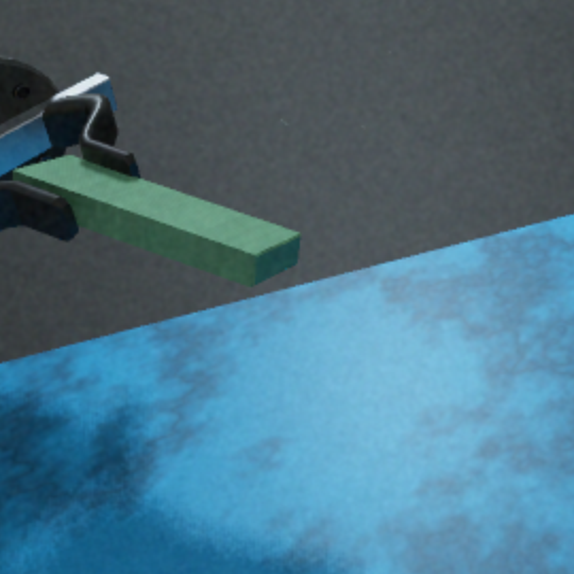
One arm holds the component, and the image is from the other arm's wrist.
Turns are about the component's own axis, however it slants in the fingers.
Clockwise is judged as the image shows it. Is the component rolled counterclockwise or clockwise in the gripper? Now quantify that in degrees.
clockwise, 19 deg

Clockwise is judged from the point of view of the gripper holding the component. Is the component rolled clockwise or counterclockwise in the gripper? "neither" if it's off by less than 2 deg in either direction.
counterclockwise

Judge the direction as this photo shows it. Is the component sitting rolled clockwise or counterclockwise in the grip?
clockwise

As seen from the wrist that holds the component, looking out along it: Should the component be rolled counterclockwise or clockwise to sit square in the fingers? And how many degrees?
clockwise, 19 deg
